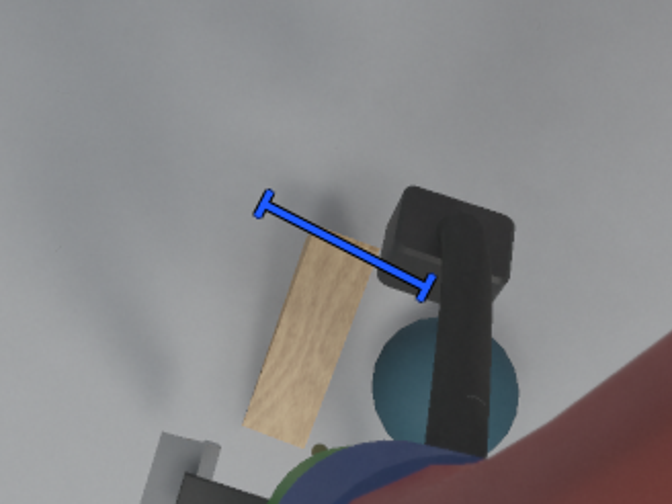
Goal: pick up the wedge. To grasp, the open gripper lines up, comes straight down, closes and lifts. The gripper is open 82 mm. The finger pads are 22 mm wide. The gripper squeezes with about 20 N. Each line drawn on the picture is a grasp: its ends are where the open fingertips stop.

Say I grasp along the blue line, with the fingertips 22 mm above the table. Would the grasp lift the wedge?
Yes.
